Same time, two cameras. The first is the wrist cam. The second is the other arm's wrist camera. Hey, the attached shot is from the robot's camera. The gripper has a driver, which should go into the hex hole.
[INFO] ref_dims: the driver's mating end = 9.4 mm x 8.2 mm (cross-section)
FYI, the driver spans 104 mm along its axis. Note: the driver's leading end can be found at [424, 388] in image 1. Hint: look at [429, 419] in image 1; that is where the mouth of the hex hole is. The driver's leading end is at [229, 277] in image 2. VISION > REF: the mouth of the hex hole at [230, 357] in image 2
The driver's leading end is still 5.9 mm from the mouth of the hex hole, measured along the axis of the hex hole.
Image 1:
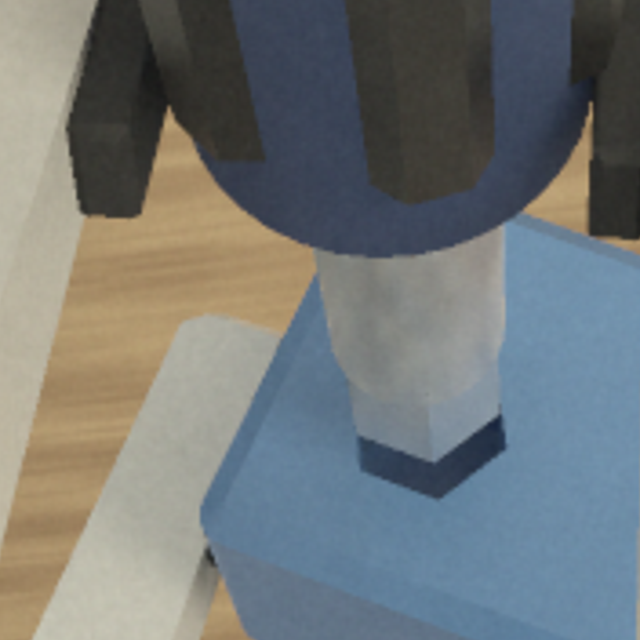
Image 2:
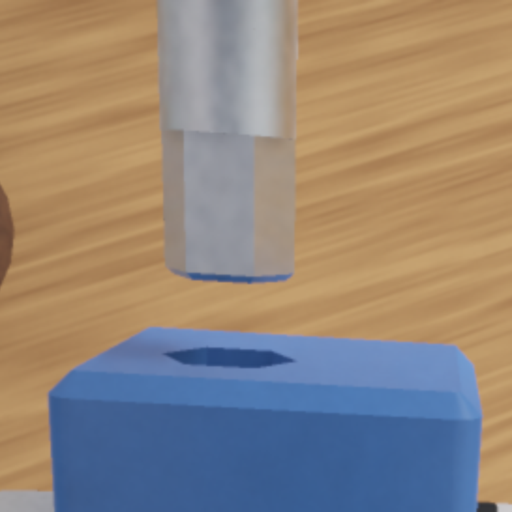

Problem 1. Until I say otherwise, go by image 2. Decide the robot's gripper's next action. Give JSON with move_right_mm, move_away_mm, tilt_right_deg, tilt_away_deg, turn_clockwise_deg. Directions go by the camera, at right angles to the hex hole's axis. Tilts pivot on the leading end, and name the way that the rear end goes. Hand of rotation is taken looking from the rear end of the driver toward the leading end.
{"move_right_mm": 0.0, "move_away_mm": 0.3, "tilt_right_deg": 0, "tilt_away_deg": 0, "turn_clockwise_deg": 0}
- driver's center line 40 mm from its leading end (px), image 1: [389, 59]
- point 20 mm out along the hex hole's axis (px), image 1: [415, 290]
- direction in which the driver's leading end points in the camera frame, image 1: [-0.10, 0.50, 0.86]
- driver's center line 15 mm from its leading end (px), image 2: [228, 58]
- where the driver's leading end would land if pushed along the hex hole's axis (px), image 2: [230, 357]
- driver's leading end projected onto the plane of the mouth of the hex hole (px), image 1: [428, 423]
